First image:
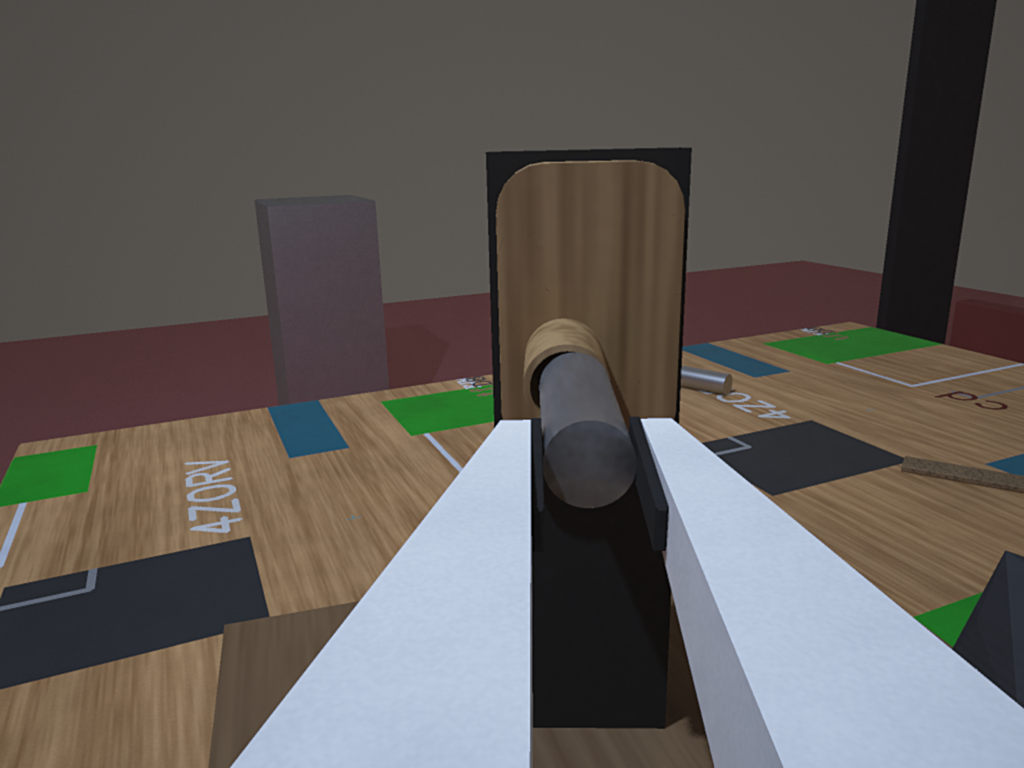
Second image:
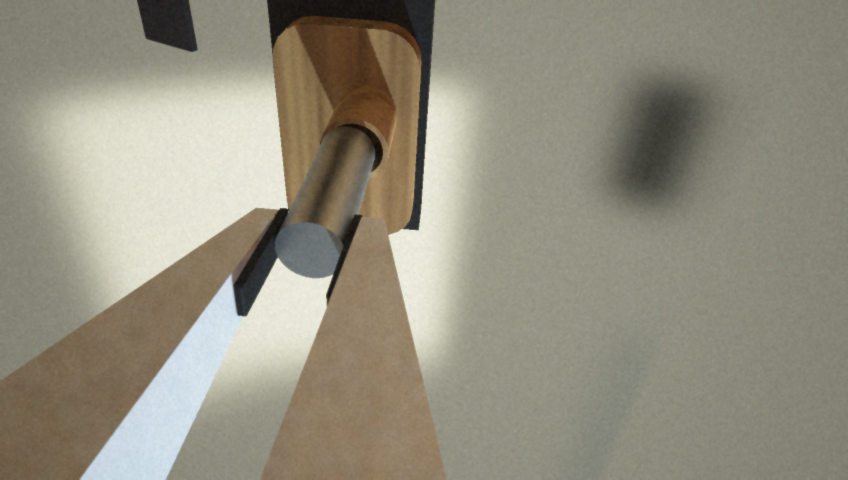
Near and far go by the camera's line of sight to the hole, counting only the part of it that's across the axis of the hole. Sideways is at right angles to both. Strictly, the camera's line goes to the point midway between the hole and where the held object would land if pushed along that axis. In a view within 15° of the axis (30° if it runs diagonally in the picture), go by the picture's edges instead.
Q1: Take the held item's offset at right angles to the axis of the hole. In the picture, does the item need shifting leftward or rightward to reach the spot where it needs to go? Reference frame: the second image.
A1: It needs shifting rightward.
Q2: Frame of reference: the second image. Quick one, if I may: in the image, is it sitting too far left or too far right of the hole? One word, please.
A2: left
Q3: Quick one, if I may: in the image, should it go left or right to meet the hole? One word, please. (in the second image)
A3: right
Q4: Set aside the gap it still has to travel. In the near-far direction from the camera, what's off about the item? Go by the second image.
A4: It's too far from the camera.
